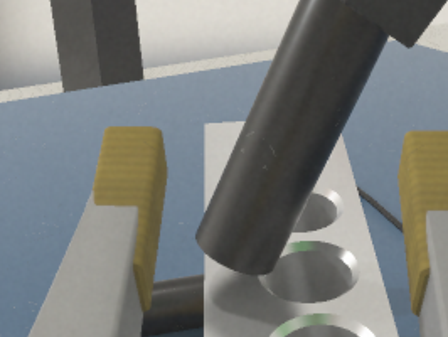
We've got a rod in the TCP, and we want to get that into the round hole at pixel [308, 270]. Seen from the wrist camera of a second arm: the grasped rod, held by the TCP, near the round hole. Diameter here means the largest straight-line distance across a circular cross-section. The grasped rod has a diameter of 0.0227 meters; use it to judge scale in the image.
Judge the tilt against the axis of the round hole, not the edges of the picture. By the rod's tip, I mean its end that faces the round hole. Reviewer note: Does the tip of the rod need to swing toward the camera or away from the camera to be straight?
The tip needs to swing 8° away from the camera.
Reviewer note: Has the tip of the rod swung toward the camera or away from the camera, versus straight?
The tip has swung 8° toward the camera.
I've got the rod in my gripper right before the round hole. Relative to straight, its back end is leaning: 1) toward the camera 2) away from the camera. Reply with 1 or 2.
2
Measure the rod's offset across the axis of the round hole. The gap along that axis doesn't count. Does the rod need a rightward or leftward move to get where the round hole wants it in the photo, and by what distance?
Rightward, 19.3 mm
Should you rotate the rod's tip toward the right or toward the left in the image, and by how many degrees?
Toward the right, 26°
